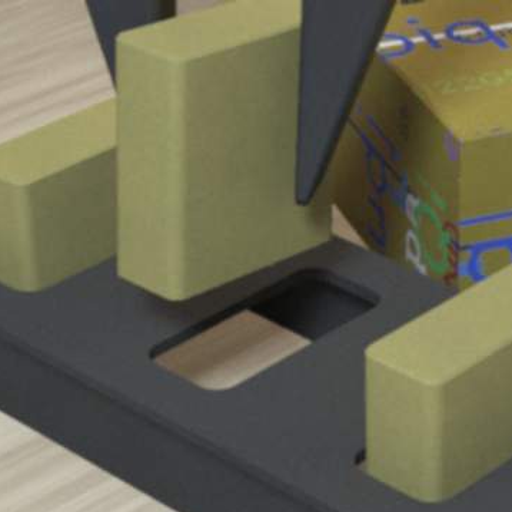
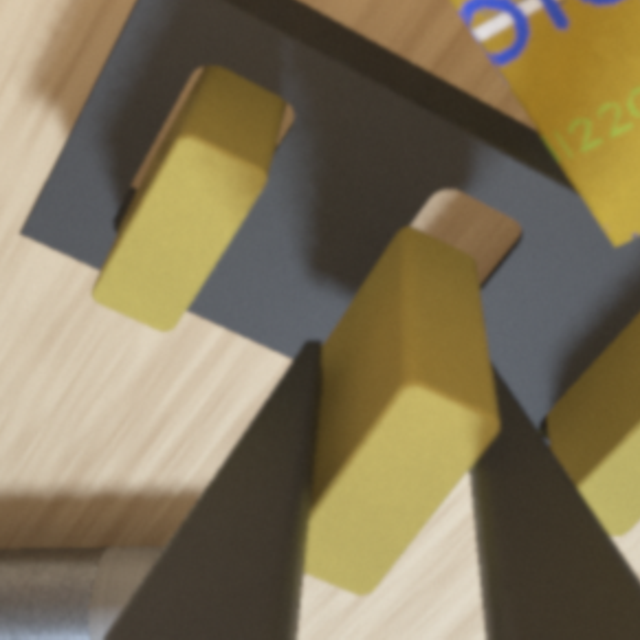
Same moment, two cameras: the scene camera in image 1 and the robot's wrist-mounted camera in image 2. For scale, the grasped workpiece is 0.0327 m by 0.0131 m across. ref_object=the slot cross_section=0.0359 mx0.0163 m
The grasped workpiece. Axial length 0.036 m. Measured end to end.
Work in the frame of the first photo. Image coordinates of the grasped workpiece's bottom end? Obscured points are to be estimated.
(227, 257)

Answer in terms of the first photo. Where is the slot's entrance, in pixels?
(267, 325)

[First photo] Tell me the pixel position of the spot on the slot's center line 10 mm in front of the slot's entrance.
(265, 266)

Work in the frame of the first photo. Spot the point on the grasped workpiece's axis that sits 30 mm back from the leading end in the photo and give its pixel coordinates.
(230, 60)

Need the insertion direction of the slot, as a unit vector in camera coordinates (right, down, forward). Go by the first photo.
[-0.03, 0.85, 0.52]

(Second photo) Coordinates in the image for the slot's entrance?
(426, 284)

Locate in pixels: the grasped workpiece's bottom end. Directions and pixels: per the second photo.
(387, 321)

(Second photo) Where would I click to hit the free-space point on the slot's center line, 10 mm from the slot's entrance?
(426, 326)

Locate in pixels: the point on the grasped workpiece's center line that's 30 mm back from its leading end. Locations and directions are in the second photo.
(386, 462)

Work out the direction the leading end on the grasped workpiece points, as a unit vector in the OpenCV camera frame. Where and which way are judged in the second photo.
[0.00, -0.40, 0.92]

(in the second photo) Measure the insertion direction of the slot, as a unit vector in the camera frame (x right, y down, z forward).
[0.03, -0.48, 0.88]

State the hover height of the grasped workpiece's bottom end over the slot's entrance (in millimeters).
10.3 mm

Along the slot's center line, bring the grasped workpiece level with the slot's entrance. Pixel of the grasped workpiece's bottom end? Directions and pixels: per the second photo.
(390, 279)

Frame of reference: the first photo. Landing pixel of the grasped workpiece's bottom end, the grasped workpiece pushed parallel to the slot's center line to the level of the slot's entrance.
(230, 317)

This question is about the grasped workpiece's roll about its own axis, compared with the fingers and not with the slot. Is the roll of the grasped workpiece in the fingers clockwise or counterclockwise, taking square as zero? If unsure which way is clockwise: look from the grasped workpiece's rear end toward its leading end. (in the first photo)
Clockwise

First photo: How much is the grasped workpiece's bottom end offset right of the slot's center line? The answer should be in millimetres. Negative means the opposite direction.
-5.4

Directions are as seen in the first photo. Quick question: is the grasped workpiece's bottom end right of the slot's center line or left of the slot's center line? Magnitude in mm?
Left, 5.4 mm

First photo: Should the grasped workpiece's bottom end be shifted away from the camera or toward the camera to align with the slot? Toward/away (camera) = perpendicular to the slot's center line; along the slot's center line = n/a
Toward

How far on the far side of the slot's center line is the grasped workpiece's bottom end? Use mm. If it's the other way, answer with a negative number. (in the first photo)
2.6

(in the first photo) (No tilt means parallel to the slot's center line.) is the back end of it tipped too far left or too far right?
right

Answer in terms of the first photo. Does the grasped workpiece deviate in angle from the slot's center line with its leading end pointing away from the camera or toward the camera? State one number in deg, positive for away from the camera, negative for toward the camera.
-4

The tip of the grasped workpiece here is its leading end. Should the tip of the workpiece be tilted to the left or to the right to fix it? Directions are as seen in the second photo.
The tip should be tilted to the right.

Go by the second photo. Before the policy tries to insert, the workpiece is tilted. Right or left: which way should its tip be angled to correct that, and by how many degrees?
Right, 2 degrees
